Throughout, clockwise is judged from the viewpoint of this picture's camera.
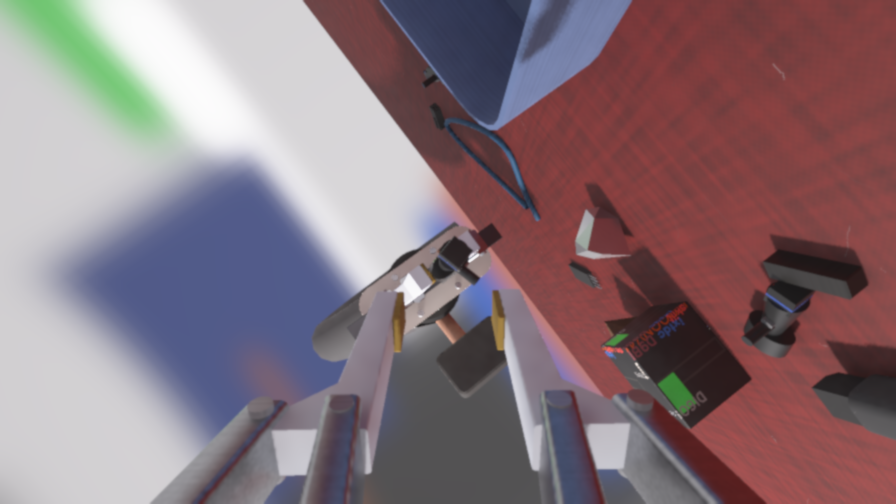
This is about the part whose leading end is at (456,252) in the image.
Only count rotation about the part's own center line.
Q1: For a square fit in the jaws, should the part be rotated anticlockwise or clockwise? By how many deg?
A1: clockwise, 15 degrees
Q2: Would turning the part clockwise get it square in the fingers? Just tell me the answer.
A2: yes
